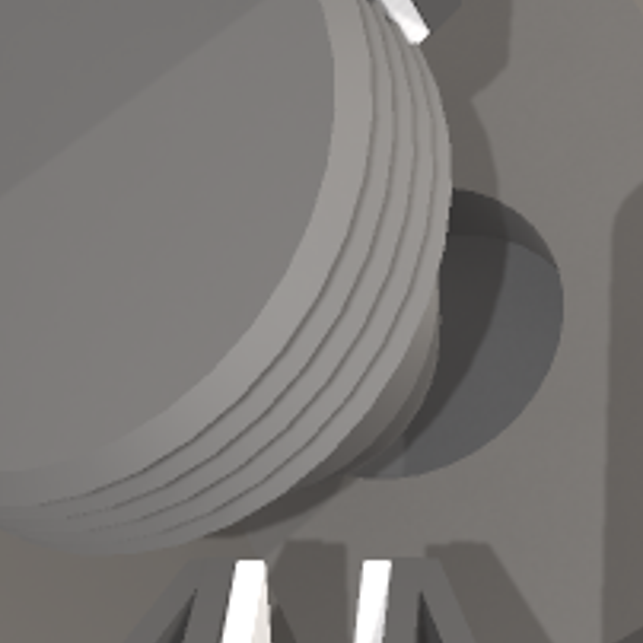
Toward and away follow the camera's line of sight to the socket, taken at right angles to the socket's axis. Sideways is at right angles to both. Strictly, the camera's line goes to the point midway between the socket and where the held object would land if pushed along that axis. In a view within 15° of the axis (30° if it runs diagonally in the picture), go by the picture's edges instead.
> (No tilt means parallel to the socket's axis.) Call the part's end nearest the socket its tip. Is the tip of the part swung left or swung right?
It's swung right.
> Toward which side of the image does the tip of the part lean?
Right
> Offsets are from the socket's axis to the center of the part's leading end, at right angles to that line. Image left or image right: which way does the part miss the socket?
Image left
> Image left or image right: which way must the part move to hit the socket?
Image right
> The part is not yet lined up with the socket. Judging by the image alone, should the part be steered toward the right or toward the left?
Toward the right
